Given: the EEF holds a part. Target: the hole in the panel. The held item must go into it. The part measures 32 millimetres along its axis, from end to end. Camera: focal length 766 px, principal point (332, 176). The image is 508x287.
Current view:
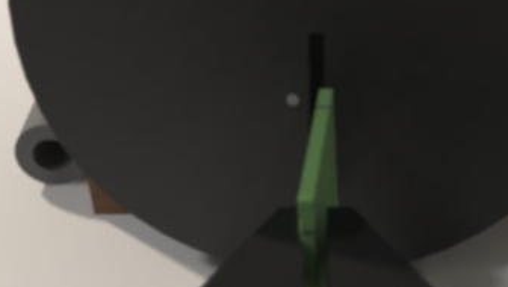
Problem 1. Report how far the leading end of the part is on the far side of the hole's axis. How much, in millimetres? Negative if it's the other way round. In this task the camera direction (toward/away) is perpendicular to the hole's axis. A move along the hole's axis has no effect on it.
8.3
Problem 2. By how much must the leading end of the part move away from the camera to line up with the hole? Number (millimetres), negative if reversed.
-8.3
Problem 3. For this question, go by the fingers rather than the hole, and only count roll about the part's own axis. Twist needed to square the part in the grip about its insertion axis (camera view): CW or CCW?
CW
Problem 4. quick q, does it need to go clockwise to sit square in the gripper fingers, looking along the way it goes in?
yes
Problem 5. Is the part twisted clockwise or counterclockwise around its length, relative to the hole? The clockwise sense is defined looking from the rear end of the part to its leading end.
Counterclockwise
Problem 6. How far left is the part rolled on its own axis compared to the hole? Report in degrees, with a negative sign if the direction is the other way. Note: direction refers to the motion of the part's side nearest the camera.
3.0
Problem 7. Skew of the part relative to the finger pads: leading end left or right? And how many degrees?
5.7° right
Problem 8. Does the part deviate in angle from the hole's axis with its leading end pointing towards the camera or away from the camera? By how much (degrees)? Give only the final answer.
0.0°
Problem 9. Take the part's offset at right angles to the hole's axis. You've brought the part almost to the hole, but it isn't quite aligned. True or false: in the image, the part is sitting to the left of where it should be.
False
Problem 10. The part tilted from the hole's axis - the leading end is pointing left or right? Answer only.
Right
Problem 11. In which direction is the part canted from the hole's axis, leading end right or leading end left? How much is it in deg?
5.7° right
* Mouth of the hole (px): (316, 99)
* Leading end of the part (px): (329, 148)
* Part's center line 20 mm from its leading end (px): (318, 217)
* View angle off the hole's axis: 28.4°
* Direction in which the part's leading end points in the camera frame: [0.08, -0.56, 0.82]
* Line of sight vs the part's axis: 32.6°
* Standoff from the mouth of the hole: 3.0 mm
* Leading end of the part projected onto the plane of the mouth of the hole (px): (329, 140)
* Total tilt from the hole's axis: 5.7°
